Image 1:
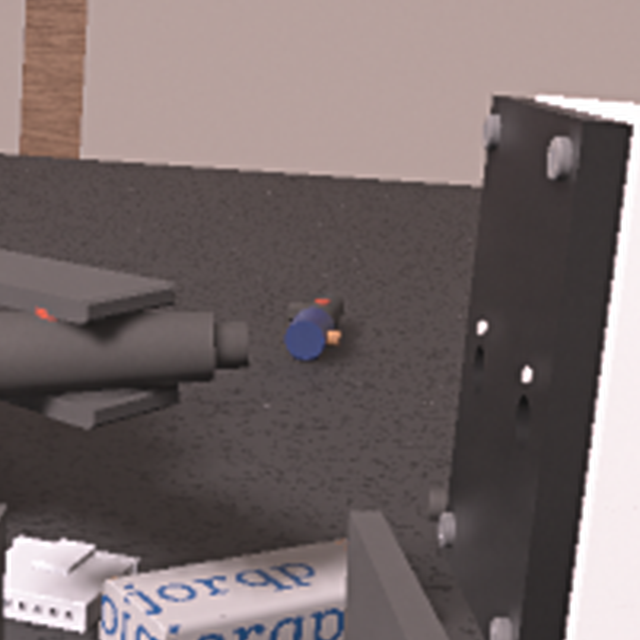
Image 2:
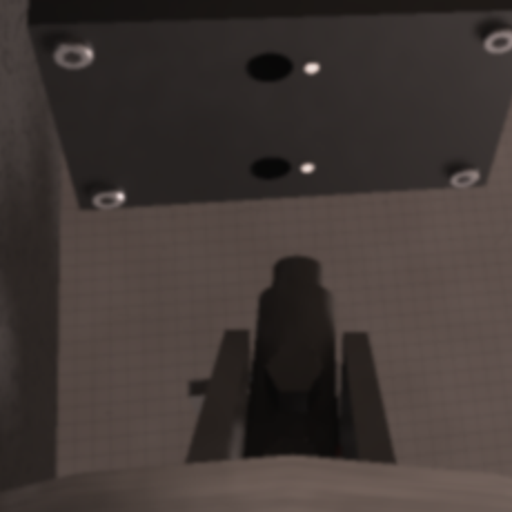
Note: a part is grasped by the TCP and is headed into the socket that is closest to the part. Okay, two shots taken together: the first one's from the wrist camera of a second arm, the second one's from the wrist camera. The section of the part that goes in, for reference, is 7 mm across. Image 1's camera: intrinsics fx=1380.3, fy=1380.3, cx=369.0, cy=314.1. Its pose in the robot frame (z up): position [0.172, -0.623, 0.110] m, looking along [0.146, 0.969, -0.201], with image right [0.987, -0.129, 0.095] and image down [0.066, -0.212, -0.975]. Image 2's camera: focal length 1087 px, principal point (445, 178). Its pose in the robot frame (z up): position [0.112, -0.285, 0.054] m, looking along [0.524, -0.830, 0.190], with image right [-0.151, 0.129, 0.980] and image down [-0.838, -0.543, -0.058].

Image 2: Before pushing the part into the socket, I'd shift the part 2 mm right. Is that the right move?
Not yet. That move goes the wrong way. Swing the part's rear end 6° right, pivoting on its leading end. Move the part 2 mm left. Then guide it straight in.
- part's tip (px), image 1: (248, 344)
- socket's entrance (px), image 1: (478, 369)
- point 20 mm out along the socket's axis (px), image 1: (350, 361)
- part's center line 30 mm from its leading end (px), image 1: (44, 353)
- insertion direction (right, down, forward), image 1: [0.99, 0.07, 0.15]
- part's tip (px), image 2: (298, 267)
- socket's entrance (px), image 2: (269, 67)
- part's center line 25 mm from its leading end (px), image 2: (291, 439)
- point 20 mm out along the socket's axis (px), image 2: (278, 174)
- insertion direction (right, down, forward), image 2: [-0.15, -0.84, 0.52]
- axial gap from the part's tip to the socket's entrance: 36 mm
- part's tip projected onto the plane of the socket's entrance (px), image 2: (279, 67)
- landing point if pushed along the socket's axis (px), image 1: (479, 359)
